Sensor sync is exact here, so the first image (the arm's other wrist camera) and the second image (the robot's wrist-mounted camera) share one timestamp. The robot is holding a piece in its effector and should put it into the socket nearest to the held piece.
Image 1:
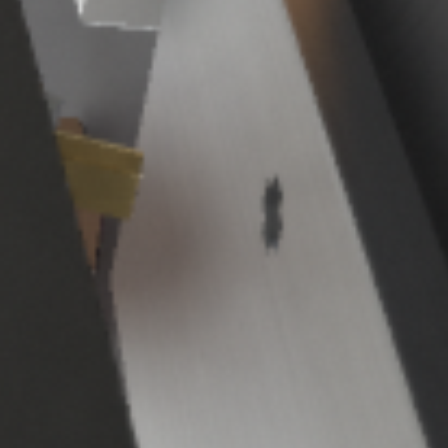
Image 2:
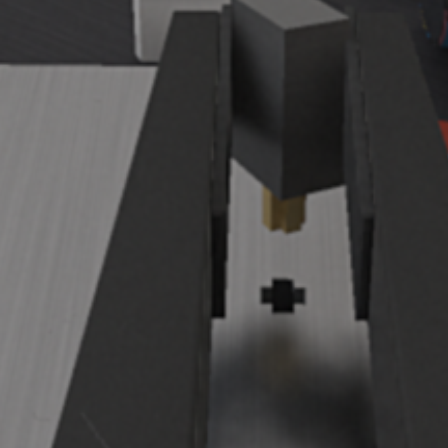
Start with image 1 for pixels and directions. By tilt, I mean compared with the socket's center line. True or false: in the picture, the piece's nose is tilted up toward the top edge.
False

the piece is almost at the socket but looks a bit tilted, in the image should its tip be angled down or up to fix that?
its tip should be angled up.

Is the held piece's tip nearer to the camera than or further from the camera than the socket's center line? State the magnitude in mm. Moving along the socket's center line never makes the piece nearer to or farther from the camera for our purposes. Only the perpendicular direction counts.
further, 2 mm

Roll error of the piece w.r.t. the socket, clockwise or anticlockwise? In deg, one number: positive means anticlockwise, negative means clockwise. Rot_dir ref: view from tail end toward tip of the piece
28.6

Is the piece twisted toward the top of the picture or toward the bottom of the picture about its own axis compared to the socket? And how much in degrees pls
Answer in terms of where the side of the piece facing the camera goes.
up, 28.6 degrees

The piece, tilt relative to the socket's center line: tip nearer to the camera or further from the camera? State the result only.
nearer

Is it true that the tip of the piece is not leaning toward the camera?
No

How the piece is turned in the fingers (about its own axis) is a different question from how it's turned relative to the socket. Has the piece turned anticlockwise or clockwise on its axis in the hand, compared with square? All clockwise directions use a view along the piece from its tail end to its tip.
anticlockwise

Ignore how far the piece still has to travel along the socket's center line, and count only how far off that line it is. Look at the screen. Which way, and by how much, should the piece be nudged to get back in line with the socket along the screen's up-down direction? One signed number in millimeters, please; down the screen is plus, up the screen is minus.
+1 mm

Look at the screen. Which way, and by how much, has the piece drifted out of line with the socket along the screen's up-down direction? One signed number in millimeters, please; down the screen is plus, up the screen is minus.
-1 mm
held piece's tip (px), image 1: (137, 186)
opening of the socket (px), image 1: (272, 214)
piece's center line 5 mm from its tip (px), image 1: (78, 171)
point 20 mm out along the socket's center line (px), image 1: (28, 194)
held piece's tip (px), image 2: (283, 223)
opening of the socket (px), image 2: (282, 295)
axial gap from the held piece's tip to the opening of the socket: 11 mm
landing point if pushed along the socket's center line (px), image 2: (282, 283)
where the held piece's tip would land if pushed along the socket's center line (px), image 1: (267, 197)

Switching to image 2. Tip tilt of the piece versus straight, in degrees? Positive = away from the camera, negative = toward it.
-14.9°

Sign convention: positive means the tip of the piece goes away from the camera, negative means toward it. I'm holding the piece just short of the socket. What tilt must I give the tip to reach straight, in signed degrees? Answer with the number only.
14.9
